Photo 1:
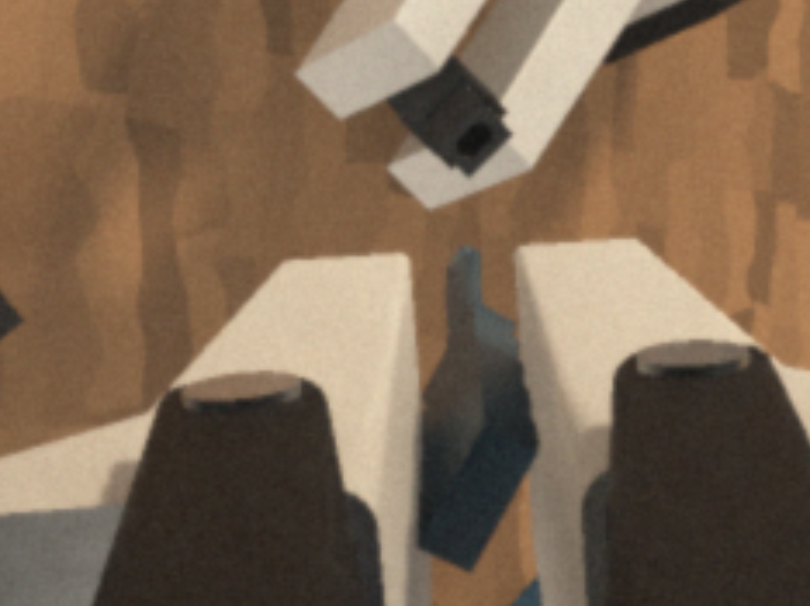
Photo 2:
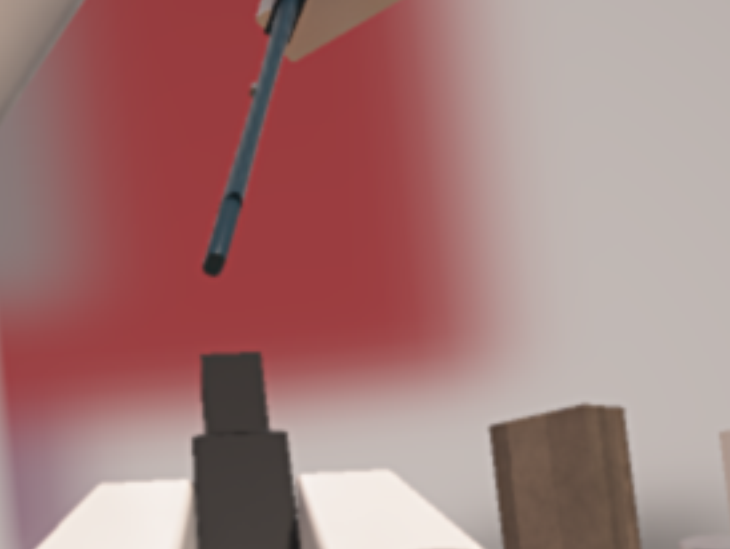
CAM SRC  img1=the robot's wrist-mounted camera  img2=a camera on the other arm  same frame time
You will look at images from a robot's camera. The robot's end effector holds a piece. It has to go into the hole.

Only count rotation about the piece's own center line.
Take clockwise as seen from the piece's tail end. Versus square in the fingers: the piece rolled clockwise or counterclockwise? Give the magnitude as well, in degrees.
32° clockwise
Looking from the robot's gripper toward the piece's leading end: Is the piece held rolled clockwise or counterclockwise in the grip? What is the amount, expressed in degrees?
32° clockwise
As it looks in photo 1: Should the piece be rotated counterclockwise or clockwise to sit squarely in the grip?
Counterclockwise
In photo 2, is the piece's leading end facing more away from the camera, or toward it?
Toward
